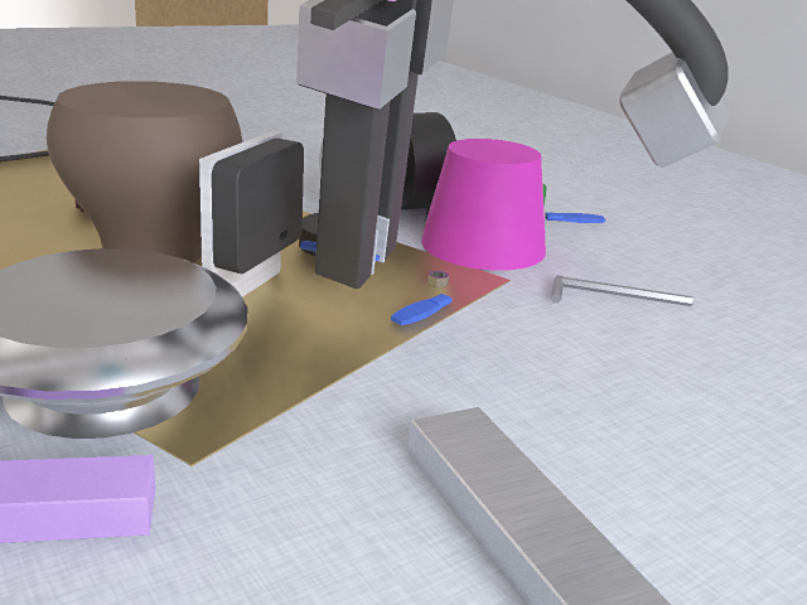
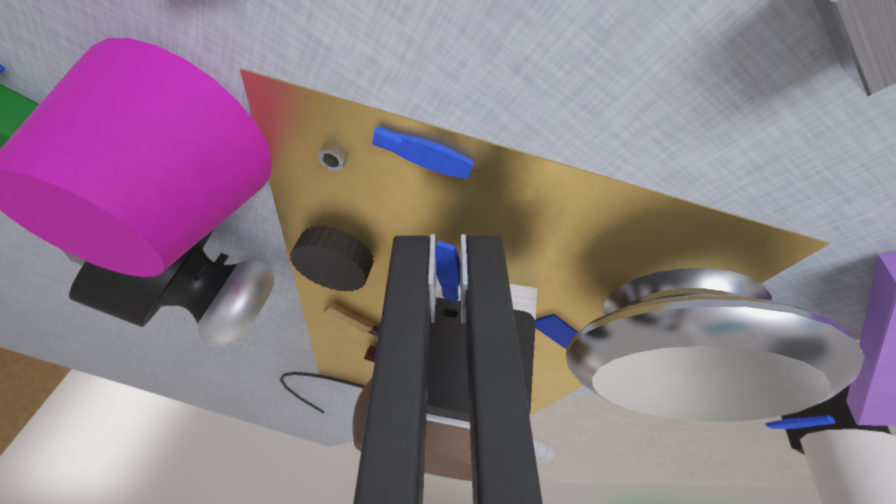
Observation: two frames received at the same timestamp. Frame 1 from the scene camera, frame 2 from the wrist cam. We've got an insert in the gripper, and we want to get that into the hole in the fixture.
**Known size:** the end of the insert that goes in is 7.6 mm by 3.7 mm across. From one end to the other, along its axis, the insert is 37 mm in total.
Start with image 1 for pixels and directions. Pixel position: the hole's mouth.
[283, 235]
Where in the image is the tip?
[303, 244]
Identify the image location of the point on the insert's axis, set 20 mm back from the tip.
[343, 252]
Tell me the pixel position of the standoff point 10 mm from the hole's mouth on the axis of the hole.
[302, 239]
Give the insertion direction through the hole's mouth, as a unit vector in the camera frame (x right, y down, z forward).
[-0.92, -0.23, 0.32]
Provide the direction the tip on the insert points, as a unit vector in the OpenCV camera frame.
[-0.93, -0.19, 0.32]
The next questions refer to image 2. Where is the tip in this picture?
[450, 296]
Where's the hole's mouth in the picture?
[449, 312]
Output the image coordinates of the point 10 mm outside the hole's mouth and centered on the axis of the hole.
[449, 301]
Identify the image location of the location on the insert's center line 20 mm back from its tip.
[448, 271]
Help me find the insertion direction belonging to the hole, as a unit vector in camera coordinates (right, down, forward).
[0.02, 0.61, 0.79]
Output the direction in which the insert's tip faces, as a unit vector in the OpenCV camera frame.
[0.05, 0.59, 0.80]
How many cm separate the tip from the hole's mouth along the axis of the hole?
1.1 cm
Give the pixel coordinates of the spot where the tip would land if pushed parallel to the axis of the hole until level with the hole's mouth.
[451, 308]
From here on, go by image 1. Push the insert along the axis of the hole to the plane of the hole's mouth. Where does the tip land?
[283, 239]
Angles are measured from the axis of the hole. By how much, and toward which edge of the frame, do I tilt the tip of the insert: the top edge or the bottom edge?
2.1° toward the top edge
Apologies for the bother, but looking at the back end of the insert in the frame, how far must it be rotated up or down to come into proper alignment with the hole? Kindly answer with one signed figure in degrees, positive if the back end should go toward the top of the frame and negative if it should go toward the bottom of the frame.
-2.1°
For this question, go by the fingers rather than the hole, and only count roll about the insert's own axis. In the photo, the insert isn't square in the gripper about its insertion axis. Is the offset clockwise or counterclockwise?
Clockwise
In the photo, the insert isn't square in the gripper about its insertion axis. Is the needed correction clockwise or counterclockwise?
Counterclockwise
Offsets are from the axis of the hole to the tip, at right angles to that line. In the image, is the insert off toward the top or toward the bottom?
Bottom
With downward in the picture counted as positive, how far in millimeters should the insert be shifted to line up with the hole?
-2 mm
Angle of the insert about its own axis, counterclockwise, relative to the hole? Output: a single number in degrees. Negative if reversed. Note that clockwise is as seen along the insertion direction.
-13.7
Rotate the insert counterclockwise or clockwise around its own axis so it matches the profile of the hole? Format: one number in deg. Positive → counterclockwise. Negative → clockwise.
13.7
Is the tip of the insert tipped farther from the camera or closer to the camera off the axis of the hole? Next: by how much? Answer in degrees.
0.5° closer
